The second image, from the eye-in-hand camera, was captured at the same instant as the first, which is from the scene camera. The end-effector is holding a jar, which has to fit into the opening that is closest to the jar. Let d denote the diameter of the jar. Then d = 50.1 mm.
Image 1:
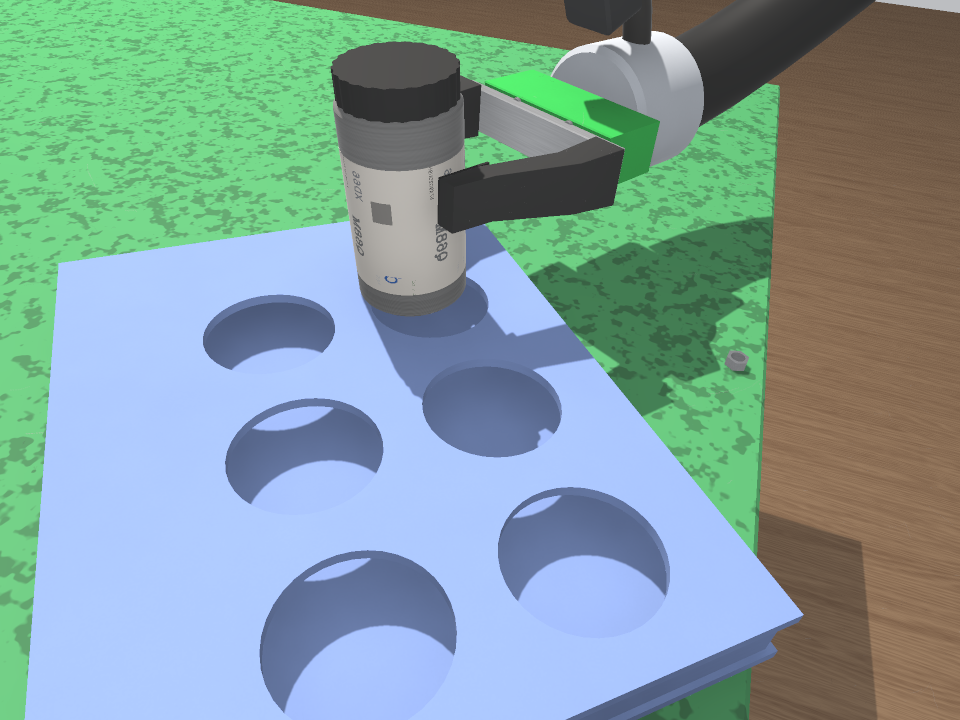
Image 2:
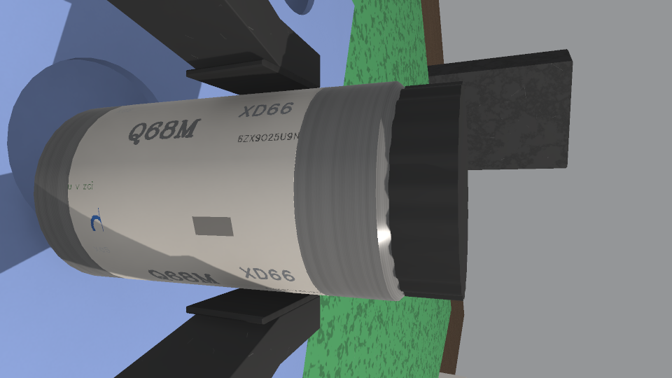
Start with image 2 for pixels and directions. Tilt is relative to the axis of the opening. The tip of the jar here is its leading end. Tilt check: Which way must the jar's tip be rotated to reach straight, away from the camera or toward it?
The tip must be rotated 4° away from the camera.
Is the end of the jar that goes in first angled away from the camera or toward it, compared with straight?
toward
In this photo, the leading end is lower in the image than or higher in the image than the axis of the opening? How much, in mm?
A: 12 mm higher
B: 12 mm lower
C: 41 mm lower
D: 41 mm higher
B
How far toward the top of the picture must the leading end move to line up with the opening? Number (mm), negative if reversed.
12
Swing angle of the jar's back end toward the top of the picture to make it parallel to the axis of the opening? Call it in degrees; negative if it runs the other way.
0
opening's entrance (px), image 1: (429, 300)
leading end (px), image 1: (413, 285)
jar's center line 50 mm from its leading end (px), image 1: (405, 190)
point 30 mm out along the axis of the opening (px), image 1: (430, 244)
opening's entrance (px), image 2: (107, 151)
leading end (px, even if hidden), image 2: (112, 192)
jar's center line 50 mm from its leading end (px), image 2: (257, 191)
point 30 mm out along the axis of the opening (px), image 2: (183, 146)
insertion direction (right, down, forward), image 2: [-0.92, 0.00, 0.40]
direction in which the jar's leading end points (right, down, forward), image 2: [-0.94, 0.00, 0.33]
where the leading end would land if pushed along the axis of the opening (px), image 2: (107, 192)
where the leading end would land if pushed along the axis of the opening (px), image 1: (413, 288)
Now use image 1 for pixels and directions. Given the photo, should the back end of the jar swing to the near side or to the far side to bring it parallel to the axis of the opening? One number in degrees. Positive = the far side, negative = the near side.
3
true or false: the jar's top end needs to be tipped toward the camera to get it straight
false
